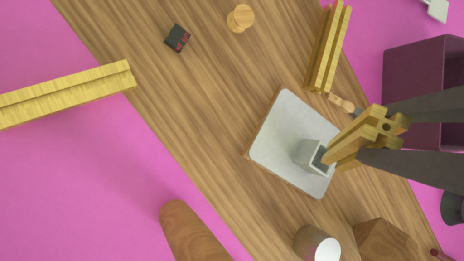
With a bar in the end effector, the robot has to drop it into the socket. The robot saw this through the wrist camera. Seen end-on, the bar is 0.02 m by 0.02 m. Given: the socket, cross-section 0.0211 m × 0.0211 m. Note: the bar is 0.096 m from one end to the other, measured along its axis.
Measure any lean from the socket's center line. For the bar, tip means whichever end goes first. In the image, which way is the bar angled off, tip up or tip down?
Tip down
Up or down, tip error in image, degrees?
Down 11°
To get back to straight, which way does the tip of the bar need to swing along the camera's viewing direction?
Toward the camera
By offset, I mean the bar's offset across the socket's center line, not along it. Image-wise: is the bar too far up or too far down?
Too far up
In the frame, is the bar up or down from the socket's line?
It's up from the line in the frame.
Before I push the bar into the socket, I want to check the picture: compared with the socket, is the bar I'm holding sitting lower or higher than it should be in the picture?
higher
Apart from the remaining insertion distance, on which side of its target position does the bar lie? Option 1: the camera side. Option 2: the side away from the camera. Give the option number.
1
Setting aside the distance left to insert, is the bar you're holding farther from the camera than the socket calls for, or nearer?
Nearer
